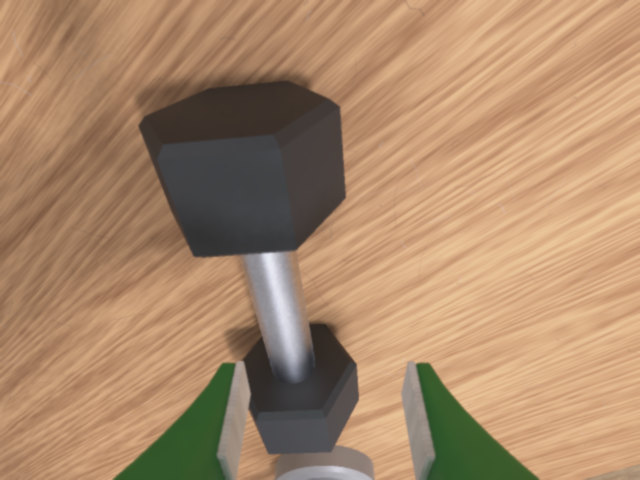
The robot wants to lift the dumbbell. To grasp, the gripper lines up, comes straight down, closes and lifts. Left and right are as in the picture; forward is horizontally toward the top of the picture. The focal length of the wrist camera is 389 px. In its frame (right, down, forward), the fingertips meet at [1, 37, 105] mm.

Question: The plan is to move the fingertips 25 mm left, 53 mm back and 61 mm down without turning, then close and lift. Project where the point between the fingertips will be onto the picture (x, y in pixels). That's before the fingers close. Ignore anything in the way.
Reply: [272, 329]

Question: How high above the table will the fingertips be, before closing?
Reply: 37 mm

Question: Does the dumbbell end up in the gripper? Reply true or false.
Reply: false

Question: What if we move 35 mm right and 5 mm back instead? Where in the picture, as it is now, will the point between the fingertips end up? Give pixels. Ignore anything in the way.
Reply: [453, 389]
